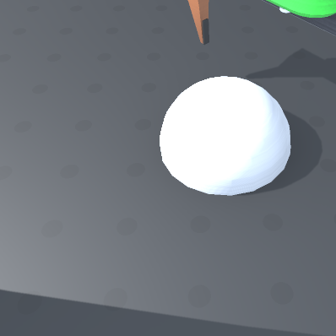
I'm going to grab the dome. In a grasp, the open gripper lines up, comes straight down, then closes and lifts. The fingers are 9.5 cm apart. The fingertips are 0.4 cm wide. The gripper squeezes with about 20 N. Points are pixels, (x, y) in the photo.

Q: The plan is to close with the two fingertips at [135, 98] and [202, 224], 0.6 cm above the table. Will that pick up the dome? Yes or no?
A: No
